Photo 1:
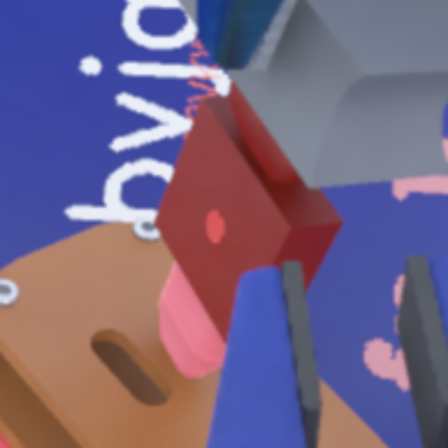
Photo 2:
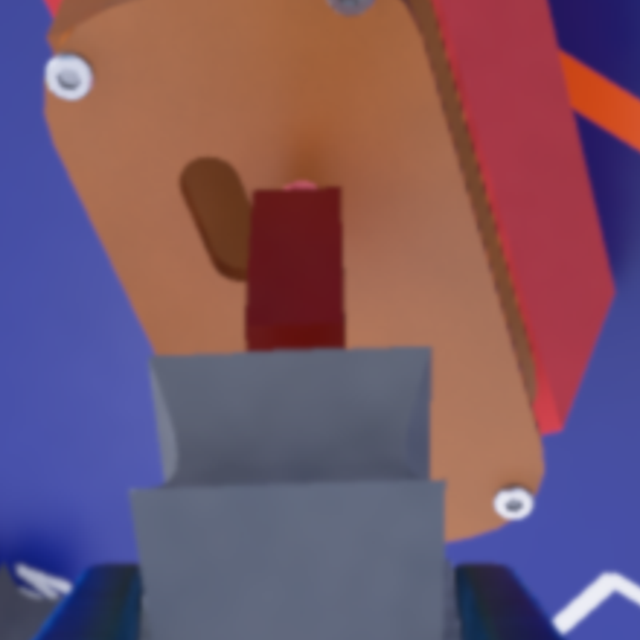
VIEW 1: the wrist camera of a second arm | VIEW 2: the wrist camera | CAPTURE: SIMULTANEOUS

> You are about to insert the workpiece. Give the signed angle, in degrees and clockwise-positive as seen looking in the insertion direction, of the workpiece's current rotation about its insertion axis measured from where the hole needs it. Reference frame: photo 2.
+16°
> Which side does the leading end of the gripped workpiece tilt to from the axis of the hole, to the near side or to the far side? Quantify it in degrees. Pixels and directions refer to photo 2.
2° to the far side
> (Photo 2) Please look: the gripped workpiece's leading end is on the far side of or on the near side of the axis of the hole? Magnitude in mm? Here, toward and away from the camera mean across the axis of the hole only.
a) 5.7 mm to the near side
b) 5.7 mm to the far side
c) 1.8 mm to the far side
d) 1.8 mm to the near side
d
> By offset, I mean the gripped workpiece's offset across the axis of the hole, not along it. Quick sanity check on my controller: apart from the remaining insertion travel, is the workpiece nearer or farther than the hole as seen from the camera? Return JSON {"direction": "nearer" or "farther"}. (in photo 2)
{"direction": "nearer"}
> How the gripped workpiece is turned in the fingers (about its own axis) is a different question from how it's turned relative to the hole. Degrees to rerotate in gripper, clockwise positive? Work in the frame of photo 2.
+3°
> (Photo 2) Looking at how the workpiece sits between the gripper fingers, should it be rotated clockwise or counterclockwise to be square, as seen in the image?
Clockwise
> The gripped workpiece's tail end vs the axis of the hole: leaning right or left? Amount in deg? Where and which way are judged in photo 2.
3° right
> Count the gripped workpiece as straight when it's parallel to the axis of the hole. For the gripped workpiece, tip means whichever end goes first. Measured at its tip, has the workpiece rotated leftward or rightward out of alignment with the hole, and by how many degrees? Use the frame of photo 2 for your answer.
Leftward, 3°
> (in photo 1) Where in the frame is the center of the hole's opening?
[130, 366]
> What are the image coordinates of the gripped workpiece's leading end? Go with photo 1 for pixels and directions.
[181, 353]
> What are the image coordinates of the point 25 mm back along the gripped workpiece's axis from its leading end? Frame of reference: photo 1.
[231, 243]
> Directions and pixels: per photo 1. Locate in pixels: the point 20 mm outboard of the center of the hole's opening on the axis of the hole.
[162, 284]
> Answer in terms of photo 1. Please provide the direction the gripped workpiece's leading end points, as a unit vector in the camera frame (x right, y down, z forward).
[-0.27, 0.64, 0.72]
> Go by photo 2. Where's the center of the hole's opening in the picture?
[225, 221]
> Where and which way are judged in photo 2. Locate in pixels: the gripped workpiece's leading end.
[303, 224]
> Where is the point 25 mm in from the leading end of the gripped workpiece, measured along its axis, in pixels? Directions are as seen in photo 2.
[302, 345]
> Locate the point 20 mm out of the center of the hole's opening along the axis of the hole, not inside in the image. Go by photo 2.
[207, 319]
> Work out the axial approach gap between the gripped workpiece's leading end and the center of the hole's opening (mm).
1.0
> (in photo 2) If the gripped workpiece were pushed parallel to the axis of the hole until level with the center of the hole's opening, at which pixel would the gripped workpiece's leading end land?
[304, 220]
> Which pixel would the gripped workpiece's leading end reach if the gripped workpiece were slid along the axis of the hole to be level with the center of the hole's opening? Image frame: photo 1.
[180, 356]
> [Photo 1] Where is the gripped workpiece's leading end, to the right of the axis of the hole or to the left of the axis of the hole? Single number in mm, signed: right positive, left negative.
6.9
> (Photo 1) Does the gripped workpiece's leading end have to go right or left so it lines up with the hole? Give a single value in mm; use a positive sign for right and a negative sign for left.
-6.9
